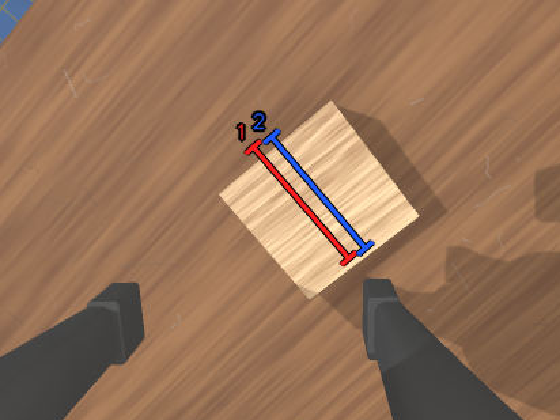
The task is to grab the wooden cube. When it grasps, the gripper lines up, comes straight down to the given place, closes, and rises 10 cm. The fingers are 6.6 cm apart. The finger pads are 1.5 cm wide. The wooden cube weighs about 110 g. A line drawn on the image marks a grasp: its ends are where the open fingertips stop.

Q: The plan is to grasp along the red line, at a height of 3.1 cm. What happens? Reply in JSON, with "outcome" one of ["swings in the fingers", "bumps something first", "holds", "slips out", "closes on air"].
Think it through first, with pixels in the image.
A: Open fingertips: (253, 147) and (348, 258)
Way in: clear.
The fingers overlap it by 2.6 cm from their tips.
Width at the pads: 5.7 cm
Once gripped, the pads press on it head-on.
Weight: about 110 g
Center of mass: (319, 194), 0.8 cm horizontally from the middle of where it's gripped
The pads can hold that.
Answer: {"outcome": "holds"}
